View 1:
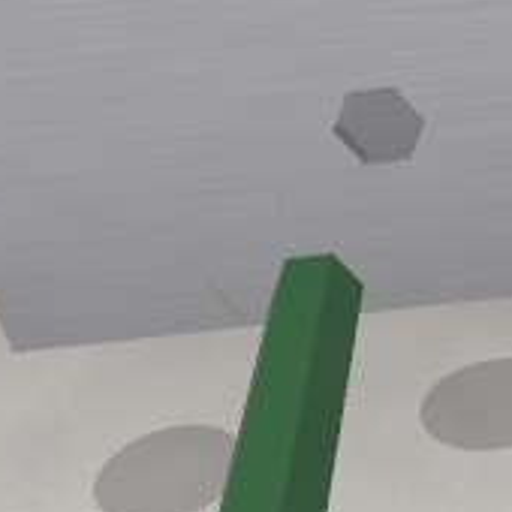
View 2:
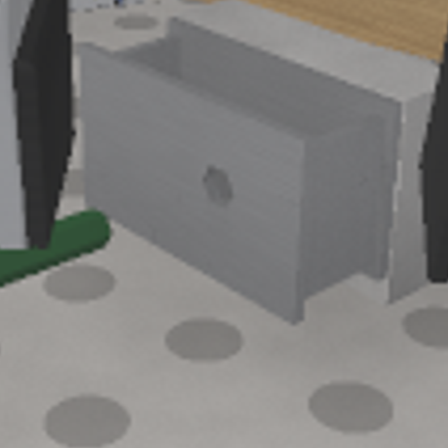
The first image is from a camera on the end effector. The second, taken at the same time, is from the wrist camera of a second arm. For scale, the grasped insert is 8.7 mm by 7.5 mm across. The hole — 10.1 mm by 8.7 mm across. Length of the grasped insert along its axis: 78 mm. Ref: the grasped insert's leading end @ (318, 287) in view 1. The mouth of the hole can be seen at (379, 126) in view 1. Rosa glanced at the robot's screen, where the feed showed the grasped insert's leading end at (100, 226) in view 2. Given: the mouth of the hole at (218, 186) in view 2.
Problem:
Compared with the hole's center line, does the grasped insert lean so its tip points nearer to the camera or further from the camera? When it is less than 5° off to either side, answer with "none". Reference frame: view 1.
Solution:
none

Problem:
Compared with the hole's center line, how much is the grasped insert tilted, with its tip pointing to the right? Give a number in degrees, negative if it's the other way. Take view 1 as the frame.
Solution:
0

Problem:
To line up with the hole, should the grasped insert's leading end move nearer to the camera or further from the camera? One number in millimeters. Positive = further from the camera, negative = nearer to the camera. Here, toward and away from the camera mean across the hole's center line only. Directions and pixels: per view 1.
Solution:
-2.2

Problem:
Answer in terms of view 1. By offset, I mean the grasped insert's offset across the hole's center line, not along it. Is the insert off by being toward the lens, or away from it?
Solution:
Away from the lens, 2.2 mm.
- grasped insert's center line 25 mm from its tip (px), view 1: (284, 453)
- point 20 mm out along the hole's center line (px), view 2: (147, 215)
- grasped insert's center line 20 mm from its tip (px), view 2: (20, 256)
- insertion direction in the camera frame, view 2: [0.76, -0.29, 0.58]
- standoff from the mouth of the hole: 29.4 mm
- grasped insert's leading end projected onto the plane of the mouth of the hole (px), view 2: (206, 184)
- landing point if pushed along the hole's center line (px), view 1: (347, 137)
